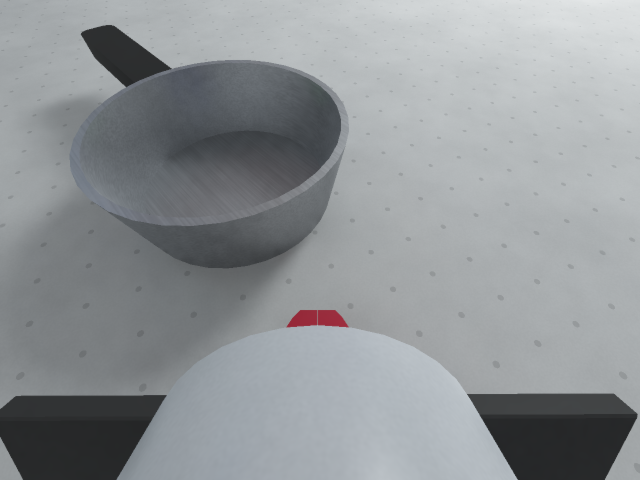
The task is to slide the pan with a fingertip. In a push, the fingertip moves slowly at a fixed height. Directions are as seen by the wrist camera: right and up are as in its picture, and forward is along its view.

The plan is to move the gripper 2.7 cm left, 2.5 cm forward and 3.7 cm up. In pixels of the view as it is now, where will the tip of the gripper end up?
[260, 224]

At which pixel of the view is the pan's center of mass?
[223, 159]

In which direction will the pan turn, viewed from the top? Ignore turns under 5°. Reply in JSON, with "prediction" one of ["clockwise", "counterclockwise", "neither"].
{"prediction": "neither"}
